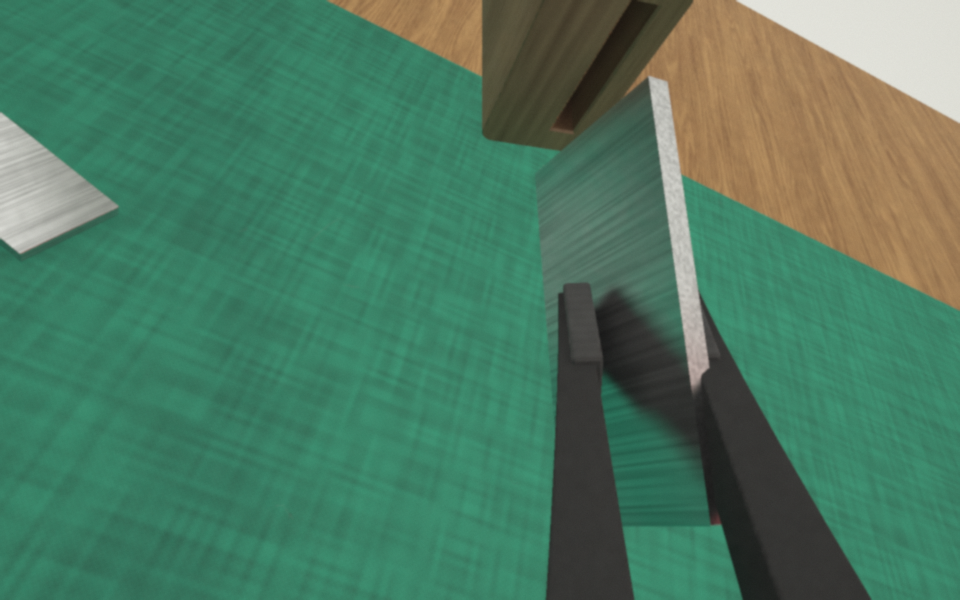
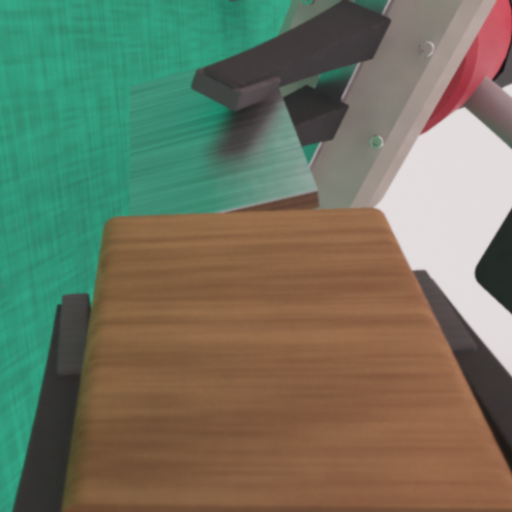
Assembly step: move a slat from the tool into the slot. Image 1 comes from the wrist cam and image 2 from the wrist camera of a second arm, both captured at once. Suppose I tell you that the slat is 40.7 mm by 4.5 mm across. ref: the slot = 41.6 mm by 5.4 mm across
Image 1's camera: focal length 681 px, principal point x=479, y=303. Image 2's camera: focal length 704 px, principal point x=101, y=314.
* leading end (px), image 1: x=593, y=131
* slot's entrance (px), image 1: x=598, y=76
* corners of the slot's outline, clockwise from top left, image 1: x=632, y=1, x=658, y=7, x=573, y=132, x=551, y=129
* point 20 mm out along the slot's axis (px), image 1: x=604, y=158
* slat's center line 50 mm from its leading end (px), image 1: x=618, y=363
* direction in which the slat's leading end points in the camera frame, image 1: [-0.05, -0.96, 0.29]
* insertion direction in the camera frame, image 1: [0.00, -0.94, 0.34]
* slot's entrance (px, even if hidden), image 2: x=247, y=247
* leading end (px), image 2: x=222, y=220
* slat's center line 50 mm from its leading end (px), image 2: x=204, y=118
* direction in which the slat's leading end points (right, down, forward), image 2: [-0.03, 0.65, -0.76]
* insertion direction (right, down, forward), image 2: [-0.08, 0.61, -0.79]
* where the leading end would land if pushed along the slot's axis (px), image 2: x=226, y=247
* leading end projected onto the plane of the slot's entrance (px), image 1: x=590, y=88
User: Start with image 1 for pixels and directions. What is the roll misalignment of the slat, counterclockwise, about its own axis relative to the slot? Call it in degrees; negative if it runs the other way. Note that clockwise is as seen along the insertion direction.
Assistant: -12
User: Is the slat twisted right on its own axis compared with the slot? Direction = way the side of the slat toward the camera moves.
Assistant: yes
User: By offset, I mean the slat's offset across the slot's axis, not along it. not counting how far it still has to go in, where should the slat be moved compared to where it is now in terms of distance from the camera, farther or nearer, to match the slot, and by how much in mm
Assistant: nearer, 3.9 mm
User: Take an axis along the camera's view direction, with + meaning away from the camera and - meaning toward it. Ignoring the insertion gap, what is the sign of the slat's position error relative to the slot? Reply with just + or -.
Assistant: +
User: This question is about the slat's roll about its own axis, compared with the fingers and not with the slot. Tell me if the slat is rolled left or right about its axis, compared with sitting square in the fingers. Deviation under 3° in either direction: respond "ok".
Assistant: right
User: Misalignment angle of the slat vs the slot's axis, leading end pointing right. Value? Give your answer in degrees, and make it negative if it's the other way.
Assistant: -2
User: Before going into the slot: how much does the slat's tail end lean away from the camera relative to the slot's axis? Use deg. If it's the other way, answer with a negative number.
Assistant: 4
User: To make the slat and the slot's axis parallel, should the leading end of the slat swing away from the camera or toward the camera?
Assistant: away
